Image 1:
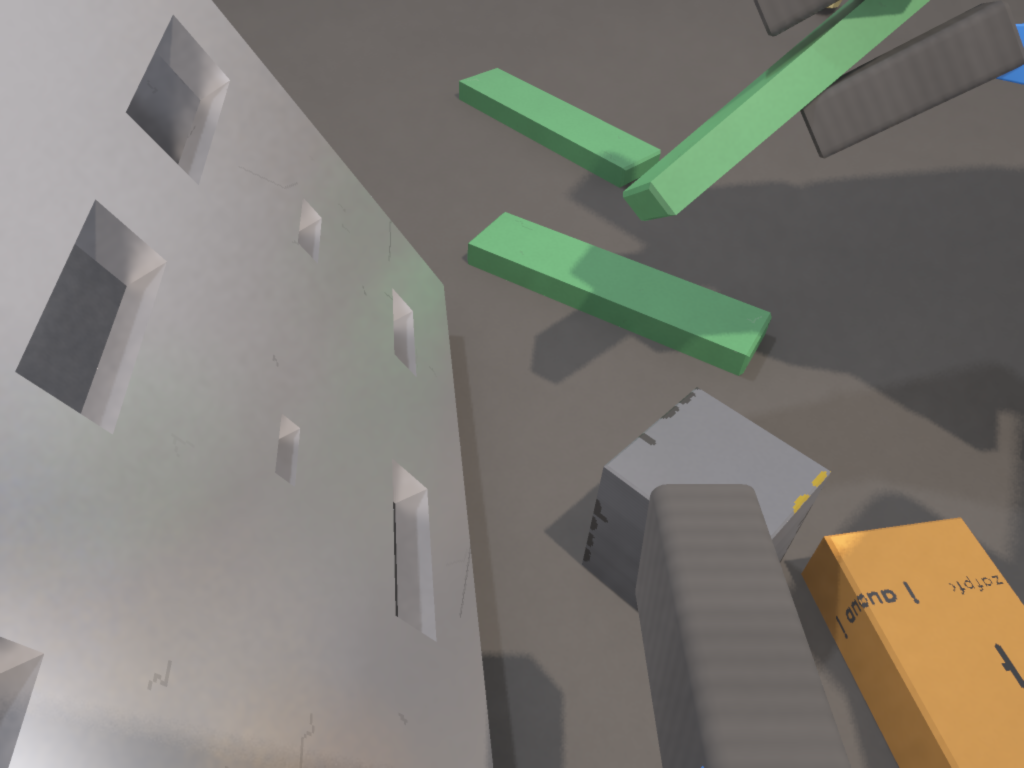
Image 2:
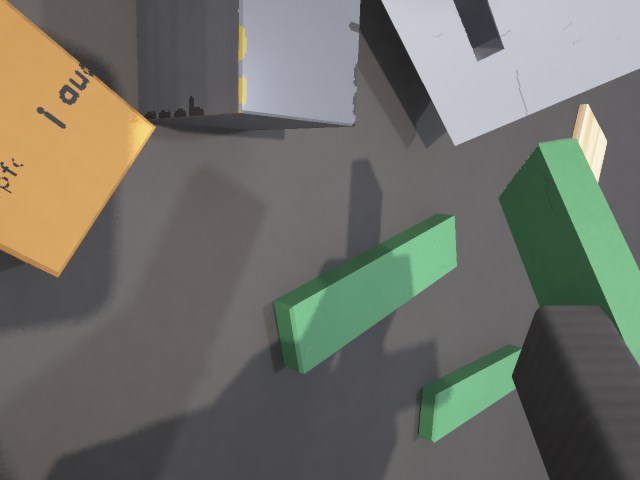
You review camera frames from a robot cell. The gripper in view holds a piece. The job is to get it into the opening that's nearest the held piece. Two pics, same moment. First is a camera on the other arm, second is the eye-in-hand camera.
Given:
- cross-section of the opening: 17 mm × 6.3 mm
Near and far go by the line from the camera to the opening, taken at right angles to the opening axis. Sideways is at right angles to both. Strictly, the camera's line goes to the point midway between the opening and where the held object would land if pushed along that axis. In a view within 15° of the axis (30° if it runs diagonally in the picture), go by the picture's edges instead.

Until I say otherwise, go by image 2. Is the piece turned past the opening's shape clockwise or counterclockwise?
clockwise
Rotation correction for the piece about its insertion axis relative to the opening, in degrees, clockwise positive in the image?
-31.1
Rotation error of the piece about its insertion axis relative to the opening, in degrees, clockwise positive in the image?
+31.1
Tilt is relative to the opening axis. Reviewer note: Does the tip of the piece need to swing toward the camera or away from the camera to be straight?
The tip needs to swing 20.1° away from the camera.
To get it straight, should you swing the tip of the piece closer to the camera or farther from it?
farther
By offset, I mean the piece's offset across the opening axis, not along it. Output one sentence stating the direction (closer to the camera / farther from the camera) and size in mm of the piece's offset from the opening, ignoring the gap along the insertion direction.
The piece is 1.2 mm farther from the camera.
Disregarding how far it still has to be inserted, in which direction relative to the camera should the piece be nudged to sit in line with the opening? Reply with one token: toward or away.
toward
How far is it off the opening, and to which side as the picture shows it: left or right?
0.8 mm to the left
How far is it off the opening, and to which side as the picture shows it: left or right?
0.8 mm to the left
